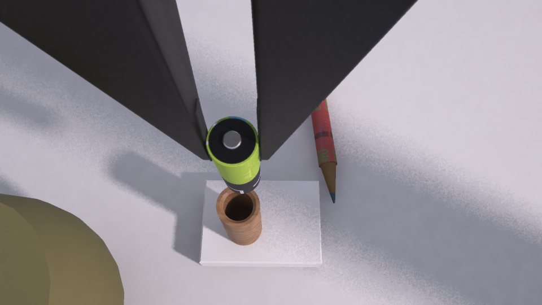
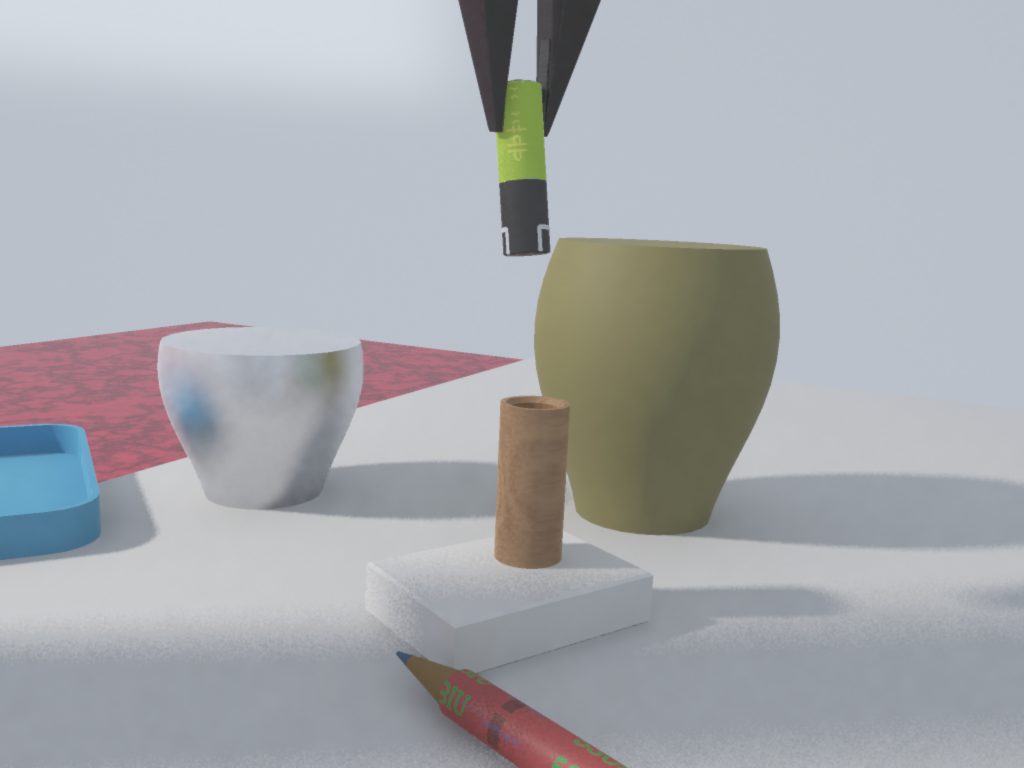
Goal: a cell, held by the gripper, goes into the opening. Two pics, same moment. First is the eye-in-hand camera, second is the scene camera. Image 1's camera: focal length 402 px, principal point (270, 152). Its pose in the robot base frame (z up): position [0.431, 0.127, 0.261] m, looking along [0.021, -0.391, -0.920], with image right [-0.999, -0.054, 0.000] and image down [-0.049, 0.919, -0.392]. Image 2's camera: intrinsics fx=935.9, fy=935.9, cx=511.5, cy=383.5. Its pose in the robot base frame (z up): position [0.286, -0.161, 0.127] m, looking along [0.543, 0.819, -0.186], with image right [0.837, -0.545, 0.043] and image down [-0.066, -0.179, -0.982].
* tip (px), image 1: (242, 175)
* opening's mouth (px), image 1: (237, 205)
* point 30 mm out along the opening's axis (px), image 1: (232, 186)
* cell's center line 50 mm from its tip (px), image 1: (232, 140)
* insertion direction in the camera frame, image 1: [0.00, 0.39, 0.92]
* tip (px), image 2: (527, 254)
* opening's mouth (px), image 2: (535, 402)
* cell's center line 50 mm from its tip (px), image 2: (517, 85)
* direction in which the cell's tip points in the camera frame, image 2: [0.06, 1.00, 0.07]
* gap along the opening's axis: 46 mm
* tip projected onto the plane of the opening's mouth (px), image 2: (520, 403)
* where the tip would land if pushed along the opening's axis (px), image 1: (248, 206)
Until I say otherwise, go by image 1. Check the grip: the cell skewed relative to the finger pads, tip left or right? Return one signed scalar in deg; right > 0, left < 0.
-1
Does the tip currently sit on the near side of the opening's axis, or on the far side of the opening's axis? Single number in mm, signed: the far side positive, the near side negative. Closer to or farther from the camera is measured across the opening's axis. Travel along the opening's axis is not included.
-2
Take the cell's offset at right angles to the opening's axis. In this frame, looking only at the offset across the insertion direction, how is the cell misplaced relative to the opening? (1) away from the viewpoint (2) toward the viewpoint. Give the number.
2
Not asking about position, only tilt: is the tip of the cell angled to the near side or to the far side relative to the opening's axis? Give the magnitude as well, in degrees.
far side, 9 deg
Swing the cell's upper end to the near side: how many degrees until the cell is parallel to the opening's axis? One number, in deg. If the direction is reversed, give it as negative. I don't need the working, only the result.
-9
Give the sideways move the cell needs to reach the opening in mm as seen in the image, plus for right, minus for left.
-5 mm
